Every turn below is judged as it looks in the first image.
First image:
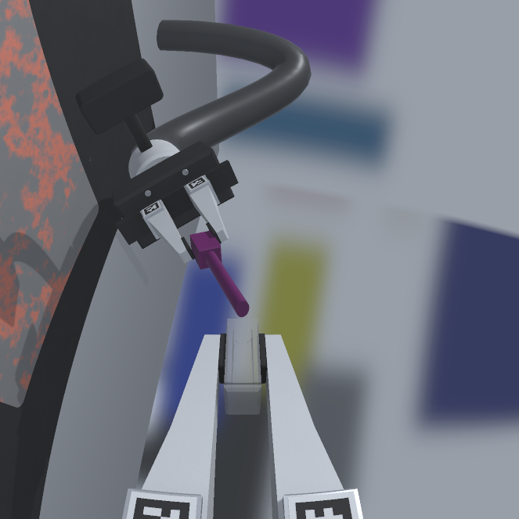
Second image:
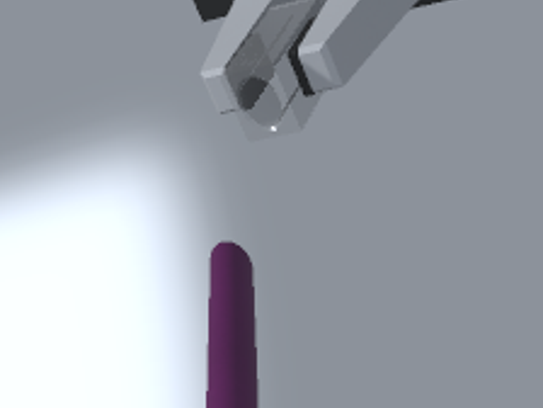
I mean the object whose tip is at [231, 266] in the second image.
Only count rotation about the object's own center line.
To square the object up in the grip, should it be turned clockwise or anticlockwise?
Anticlockwise

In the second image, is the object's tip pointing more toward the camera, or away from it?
Away

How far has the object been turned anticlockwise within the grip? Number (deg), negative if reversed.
-20
